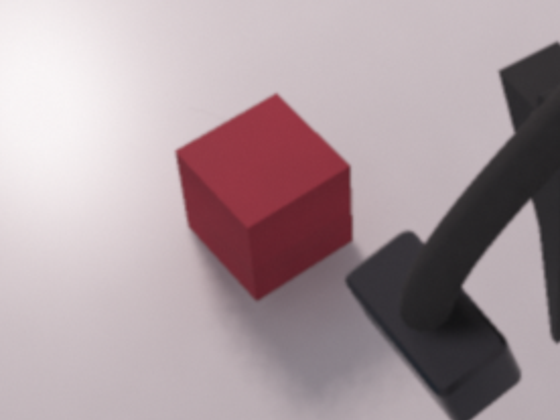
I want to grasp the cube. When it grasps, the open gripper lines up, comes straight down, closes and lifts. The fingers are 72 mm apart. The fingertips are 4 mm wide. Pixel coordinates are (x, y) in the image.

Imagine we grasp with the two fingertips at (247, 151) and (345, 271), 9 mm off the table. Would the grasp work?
Yes.
